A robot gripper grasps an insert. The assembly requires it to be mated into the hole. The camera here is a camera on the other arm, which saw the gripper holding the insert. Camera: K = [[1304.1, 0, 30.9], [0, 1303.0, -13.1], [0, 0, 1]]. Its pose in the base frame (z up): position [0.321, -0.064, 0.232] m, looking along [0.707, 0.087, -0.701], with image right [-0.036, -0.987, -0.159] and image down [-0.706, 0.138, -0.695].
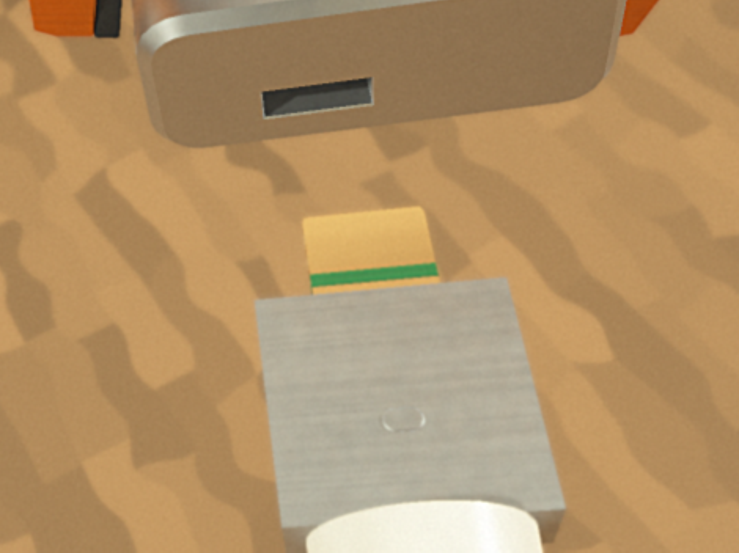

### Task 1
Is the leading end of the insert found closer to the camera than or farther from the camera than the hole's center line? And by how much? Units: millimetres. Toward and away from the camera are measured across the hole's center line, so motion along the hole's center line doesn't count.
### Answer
closer, 3 mm
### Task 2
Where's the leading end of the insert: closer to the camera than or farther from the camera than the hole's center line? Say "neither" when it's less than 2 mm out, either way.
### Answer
closer
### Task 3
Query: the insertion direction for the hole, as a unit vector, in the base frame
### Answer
[1.00, -0.03, 0.03]
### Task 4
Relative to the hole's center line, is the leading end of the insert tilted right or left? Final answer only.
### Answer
right
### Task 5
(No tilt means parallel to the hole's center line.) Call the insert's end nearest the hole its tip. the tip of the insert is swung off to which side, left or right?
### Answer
right
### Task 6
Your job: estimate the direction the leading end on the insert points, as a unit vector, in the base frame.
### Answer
[0.99, -0.05, 0.10]
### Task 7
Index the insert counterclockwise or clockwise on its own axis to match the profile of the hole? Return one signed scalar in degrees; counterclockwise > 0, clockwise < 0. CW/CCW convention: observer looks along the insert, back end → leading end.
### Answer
0
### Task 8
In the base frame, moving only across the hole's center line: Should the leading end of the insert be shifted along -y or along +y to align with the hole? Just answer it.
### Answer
+y
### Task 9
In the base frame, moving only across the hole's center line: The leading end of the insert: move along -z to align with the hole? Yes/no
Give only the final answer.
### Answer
yes
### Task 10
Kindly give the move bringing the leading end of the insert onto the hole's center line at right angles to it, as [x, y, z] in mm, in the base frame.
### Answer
[0.1, 0.8, -2.9]
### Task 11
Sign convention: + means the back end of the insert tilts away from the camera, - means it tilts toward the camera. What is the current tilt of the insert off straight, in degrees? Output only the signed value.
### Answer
+4
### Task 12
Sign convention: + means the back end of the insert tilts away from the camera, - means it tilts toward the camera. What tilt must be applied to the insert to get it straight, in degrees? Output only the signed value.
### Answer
-4
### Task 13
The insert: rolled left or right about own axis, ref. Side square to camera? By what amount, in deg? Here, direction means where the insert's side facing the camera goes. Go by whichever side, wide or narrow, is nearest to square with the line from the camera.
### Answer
right, 5°
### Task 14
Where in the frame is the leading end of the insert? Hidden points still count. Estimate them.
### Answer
[361, 222]
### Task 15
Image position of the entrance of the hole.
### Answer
[317, 98]
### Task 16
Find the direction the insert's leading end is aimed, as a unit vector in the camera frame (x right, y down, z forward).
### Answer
[-0.01, -0.78, 0.63]
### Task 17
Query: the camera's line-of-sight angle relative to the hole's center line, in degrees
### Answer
53°
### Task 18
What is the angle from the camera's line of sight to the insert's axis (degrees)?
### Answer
62°
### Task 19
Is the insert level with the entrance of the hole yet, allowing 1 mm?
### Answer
no
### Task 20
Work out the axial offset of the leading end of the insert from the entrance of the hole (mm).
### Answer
13 mm
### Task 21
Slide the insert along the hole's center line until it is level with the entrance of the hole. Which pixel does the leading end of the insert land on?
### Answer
[329, 72]
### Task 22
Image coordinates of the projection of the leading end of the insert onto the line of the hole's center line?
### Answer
[348, 246]
